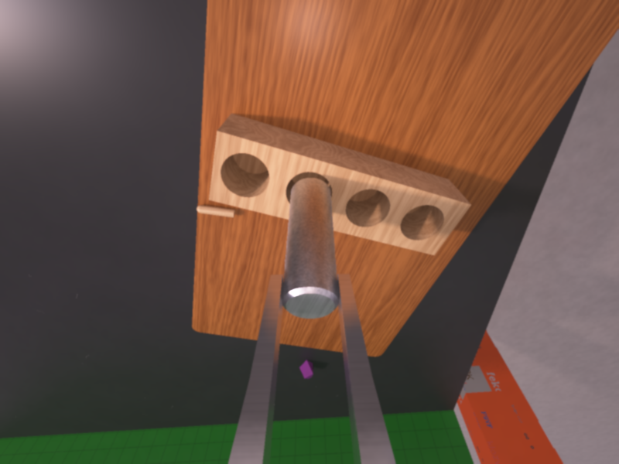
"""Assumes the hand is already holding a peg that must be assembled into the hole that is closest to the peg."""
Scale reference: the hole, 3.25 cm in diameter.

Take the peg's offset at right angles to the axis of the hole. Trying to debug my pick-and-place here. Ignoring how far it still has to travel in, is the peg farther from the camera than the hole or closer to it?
Closer

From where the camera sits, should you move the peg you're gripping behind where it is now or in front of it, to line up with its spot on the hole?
Behind

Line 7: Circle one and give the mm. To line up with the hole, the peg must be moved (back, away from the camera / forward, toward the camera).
Back, away from the camera, 1.8 mm

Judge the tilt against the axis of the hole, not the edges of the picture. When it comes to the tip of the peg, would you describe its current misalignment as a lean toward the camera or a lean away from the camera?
Toward

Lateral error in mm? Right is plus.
1.3 mm

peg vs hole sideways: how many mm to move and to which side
1.3 mm, left
